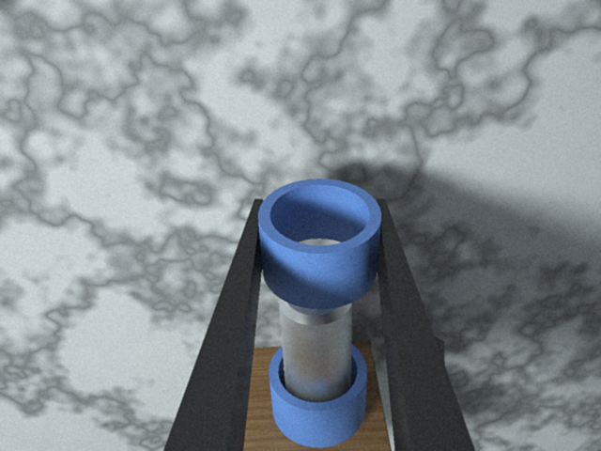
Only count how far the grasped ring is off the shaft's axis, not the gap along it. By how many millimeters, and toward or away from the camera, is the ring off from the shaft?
2 mm toward the camera.
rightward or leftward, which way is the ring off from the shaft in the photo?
rightward
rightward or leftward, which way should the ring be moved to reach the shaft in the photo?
leftward
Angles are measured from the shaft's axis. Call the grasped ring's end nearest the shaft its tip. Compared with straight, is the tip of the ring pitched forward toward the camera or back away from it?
The tip is pitched back away from the camera.
